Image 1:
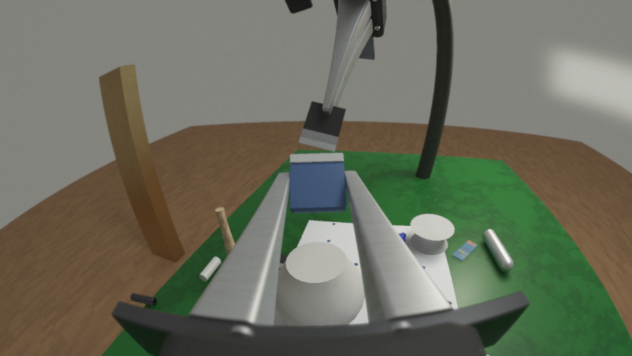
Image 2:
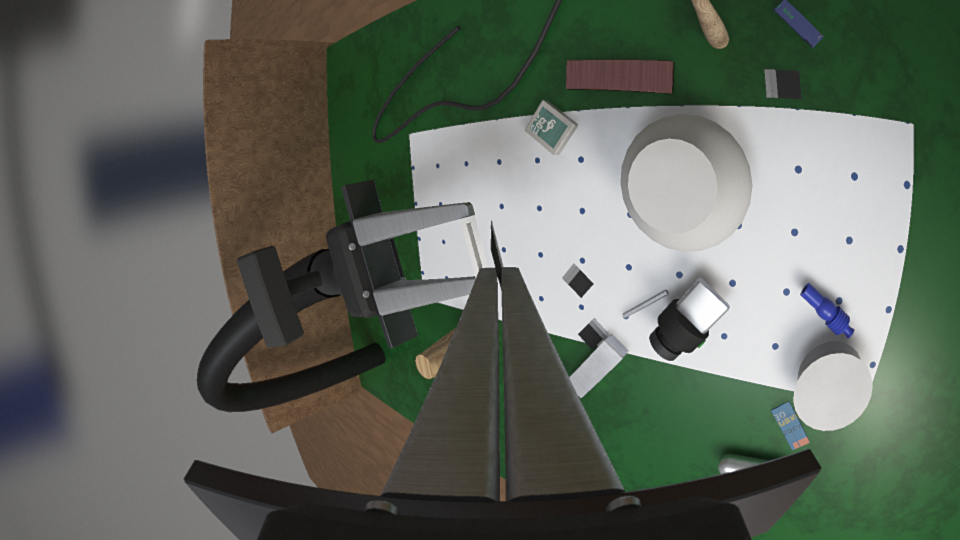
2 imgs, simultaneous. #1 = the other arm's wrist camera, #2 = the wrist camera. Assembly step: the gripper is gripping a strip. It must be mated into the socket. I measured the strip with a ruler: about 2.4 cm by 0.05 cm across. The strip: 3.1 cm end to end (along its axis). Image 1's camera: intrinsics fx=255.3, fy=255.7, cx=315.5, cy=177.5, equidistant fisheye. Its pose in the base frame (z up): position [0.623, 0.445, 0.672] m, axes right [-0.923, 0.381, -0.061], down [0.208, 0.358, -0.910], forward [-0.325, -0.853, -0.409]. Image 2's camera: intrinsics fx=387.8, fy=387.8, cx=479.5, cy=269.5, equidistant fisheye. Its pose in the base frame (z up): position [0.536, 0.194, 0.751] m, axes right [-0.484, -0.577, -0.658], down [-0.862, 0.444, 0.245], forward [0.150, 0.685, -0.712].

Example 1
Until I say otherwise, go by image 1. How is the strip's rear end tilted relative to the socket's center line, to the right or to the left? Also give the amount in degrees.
right, 17 deg

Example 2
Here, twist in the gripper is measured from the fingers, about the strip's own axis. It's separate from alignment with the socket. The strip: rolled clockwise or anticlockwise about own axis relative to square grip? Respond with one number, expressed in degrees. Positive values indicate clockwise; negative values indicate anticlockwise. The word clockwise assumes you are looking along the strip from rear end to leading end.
-12

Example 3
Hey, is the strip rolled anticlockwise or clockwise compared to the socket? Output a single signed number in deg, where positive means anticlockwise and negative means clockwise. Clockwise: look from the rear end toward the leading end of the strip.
-1

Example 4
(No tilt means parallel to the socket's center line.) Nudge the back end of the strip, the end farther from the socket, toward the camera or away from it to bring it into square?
Away from it

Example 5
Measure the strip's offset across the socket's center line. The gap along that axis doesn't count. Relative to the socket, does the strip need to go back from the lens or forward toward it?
Forward toward the lens, 9.7 mm.

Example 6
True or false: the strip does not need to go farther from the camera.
True
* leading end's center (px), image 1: [316, 146]
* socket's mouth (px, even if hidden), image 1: [316, 156]
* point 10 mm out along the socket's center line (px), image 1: [316, 141]
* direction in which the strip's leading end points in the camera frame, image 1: [-0.27, 0.95, -0.19]
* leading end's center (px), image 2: [497, 245]
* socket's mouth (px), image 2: [475, 249]
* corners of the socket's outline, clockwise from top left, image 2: [466, 223], [470, 222], [484, 274], [480, 275]
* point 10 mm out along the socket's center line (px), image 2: [476, 250]
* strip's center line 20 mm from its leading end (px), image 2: [498, 265]
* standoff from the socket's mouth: 11.0 mm
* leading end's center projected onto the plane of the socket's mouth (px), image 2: [495, 244]
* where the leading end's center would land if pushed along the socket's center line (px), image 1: [317, 162]
